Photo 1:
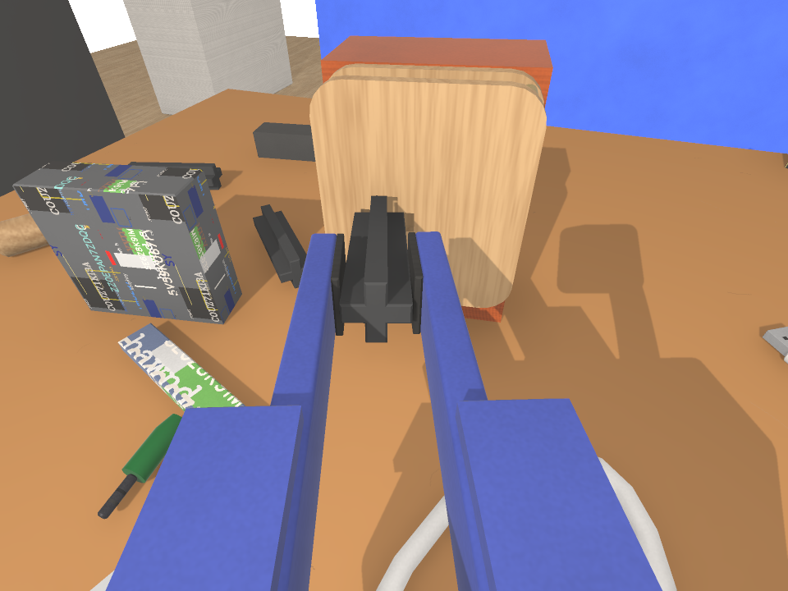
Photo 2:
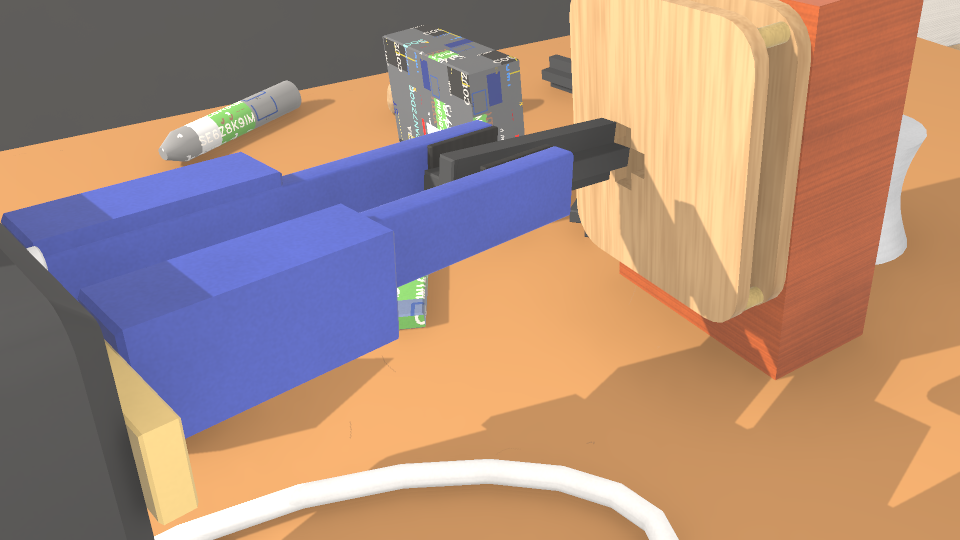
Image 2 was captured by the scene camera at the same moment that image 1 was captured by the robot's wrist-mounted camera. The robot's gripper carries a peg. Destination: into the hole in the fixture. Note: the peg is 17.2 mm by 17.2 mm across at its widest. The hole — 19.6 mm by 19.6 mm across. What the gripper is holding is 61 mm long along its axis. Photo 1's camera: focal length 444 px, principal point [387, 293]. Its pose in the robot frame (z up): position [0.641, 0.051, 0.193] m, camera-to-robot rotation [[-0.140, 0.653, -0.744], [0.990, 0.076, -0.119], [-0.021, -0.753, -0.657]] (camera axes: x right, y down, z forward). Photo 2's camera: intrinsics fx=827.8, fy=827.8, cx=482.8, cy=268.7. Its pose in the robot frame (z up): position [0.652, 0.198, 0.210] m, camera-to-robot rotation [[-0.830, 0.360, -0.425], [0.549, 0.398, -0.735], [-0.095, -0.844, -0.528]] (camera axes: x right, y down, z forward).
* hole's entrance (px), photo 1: [387, 220]
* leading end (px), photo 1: [379, 219]
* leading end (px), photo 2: [606, 148]
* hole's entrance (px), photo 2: [622, 156]
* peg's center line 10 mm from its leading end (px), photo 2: [583, 154]
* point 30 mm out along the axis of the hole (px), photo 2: [536, 186]
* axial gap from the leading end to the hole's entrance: 4 mm
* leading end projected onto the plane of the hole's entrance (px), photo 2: [618, 144]
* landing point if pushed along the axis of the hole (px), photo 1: [381, 212]
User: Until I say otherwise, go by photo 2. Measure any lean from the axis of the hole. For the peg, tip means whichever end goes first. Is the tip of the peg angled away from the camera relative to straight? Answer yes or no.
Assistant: yes
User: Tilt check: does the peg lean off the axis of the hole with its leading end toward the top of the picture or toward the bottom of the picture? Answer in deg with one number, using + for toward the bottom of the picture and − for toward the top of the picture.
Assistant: +3
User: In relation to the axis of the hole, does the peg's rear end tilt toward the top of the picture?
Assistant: yes
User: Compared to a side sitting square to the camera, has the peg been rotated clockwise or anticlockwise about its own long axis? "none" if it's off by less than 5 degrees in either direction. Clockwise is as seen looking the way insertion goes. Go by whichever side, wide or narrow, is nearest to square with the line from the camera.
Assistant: clockwise
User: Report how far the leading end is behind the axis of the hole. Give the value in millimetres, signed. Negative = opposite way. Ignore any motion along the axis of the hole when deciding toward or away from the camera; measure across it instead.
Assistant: 0
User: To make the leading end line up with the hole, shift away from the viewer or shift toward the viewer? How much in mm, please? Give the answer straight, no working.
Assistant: 0 mm
